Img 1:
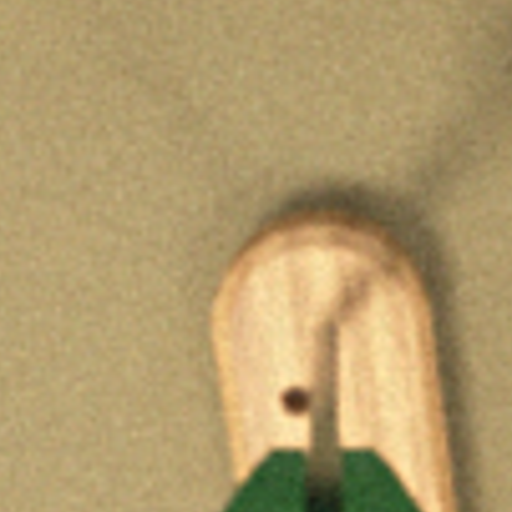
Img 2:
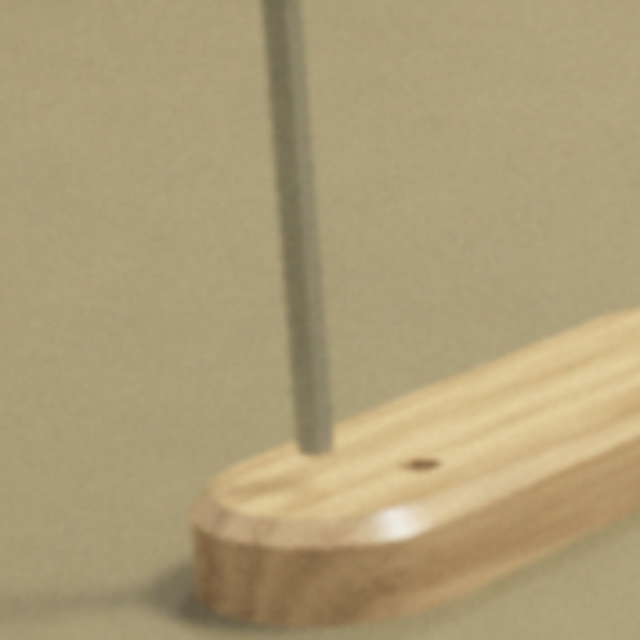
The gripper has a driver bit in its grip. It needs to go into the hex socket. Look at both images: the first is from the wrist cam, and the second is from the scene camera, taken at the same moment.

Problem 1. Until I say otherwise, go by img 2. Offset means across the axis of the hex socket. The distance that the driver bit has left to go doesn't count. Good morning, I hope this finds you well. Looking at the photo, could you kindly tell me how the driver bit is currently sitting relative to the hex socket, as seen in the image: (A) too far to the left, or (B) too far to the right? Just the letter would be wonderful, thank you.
A
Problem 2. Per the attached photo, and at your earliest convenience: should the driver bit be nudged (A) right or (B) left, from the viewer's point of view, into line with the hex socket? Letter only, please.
A
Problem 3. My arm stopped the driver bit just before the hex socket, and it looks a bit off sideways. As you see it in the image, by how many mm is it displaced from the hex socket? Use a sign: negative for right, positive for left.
+8.0 mm
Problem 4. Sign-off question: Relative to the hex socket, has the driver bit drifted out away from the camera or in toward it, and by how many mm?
In toward the camera, 3.2 mm
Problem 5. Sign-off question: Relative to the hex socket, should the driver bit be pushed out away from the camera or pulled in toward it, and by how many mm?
Out away from the camera, 3.2 mm
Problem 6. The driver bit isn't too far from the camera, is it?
No, it isn't.
